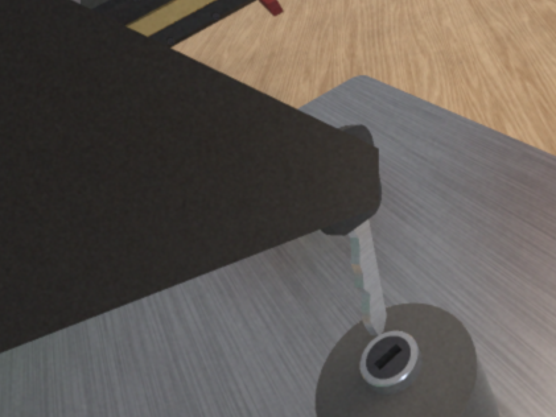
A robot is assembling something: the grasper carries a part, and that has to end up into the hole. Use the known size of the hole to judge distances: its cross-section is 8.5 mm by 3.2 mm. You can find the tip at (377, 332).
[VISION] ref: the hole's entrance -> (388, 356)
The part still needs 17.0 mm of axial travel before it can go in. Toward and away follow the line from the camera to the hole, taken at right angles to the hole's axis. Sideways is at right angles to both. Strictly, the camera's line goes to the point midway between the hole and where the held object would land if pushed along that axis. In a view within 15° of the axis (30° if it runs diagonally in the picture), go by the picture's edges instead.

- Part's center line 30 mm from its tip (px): (356, 227)
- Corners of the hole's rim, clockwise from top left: (373, 363), (396, 343), (402, 349), (379, 370)
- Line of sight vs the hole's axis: 37°
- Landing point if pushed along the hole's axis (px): (397, 366)
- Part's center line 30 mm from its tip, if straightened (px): (331, 258)
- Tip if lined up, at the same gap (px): (367, 323)
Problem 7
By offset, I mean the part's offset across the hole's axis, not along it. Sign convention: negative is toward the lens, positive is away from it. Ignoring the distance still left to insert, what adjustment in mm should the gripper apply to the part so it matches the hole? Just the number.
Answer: 5
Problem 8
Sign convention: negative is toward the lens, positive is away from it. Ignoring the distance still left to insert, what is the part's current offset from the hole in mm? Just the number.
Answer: -5
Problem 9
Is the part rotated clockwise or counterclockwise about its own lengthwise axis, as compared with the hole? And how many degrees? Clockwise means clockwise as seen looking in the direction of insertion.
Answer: Counterclockwise, 31°
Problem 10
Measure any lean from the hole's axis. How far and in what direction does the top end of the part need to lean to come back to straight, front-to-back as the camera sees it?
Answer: 16° toward the camera
